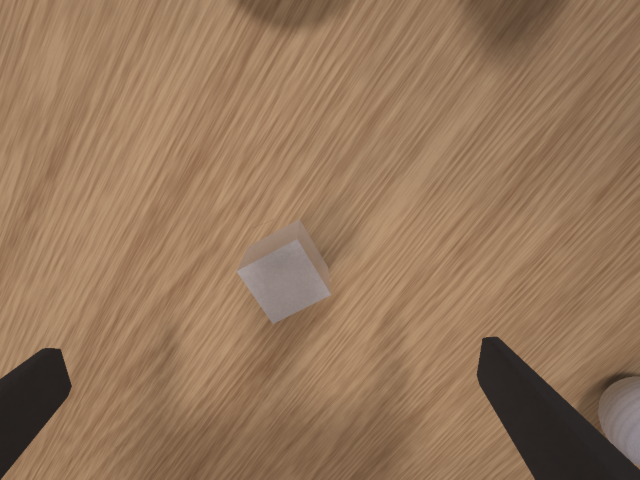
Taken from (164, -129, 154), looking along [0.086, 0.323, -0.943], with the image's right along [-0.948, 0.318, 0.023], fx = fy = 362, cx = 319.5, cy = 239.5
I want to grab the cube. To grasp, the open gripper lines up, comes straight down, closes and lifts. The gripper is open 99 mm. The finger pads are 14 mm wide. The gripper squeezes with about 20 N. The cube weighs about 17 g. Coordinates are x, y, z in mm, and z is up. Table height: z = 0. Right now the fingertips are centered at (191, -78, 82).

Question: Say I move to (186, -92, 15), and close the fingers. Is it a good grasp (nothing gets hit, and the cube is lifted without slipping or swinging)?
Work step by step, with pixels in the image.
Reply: Open fingertips: (164, 224) and (411, 219)
Their height above the table: 15 mm
Way in: clear.
The fingers overlap it by 12 mm from their tips.
They meet a corner or a slope.
That's too steep for friction to hold.
Answer: No.
